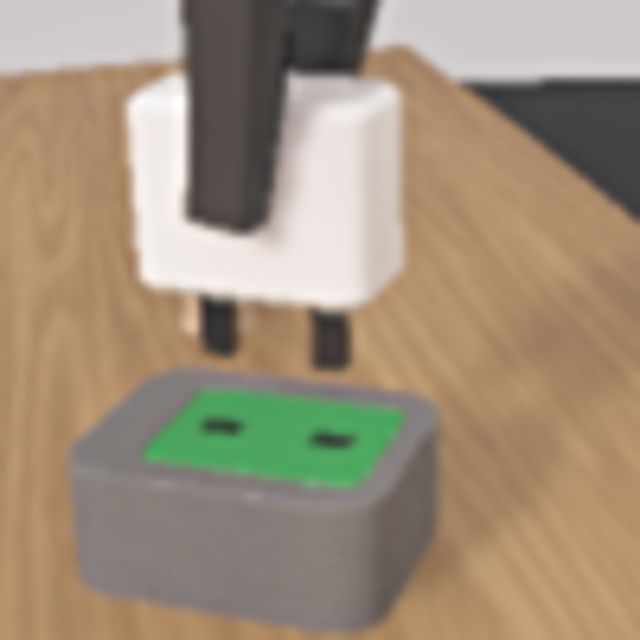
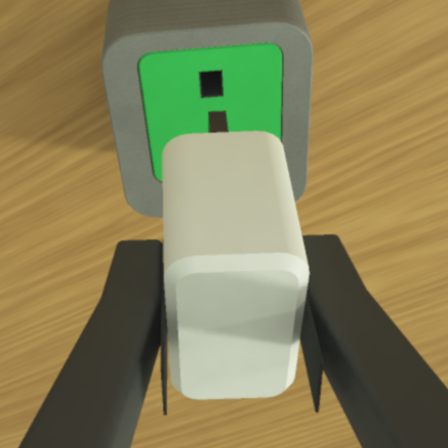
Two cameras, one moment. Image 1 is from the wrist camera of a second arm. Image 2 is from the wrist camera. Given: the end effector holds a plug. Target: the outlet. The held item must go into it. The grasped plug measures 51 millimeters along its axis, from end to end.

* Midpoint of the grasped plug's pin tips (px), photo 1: (275, 361)
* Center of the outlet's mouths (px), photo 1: (276, 433)
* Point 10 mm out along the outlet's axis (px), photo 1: (274, 384)
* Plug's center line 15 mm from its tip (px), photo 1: (271, 284)
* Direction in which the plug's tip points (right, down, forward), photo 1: [0.06, 0.88, 0.47]
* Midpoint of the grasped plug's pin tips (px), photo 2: (216, 156)
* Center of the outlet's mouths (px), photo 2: (213, 119)
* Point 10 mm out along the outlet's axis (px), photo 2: (215, 144)
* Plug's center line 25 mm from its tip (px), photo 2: (224, 234)
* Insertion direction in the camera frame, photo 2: [0.01, -0.65, 0.76]
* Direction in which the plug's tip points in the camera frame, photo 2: [-0.01, -0.65, 0.76]
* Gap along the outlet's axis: 15 mm
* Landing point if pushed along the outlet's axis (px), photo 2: (213, 118)
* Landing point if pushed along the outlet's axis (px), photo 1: (277, 433)

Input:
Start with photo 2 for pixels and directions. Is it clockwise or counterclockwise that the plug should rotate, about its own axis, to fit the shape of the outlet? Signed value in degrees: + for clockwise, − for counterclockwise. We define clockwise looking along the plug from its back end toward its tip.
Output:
-3

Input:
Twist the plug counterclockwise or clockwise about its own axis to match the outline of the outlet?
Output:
Counterclockwise

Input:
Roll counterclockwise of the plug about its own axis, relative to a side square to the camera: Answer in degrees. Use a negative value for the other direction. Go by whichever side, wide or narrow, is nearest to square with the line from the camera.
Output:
-5

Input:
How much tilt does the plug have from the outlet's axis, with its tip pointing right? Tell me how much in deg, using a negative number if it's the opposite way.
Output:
-1
